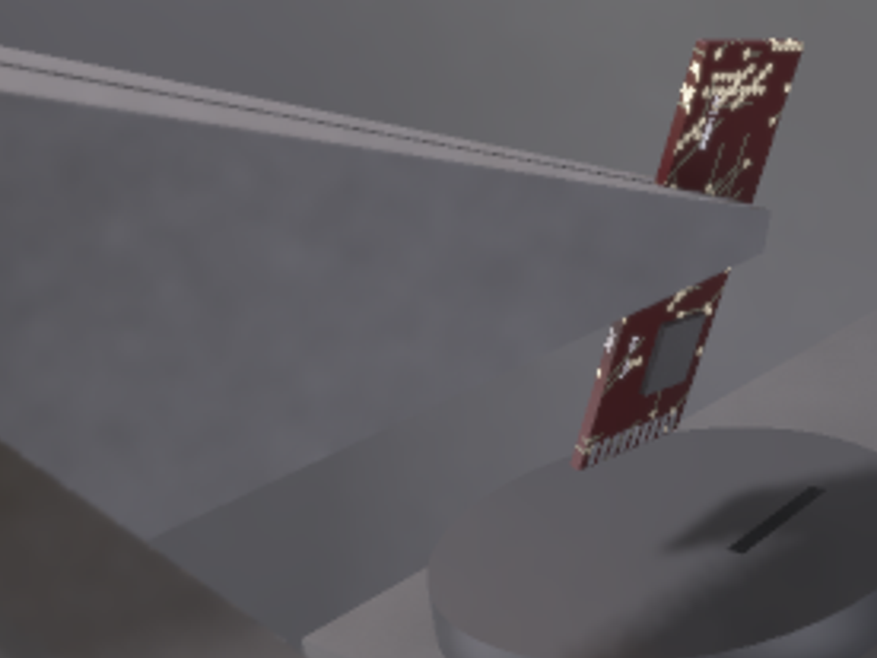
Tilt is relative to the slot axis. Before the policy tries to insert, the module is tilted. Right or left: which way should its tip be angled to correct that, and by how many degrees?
Right, 21.6 degrees
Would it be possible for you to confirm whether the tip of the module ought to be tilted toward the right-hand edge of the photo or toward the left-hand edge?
It ought to be tilted toward the right-hand edge.
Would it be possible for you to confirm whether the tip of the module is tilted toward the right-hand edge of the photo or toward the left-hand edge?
It is tilted toward the left-hand edge.
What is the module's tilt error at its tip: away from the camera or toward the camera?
The tip is off by 11.6° away from the camera.
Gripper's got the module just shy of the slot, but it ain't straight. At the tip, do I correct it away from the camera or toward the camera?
Toward
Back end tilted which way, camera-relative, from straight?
Toward the camera.
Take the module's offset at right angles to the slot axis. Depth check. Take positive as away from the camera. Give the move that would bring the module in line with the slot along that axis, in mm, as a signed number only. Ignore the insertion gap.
+2.1
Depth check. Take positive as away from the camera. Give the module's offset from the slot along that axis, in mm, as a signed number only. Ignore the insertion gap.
-2.1
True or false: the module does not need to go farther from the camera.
False
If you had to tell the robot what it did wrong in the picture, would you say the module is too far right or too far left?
I'd say it's too far left.
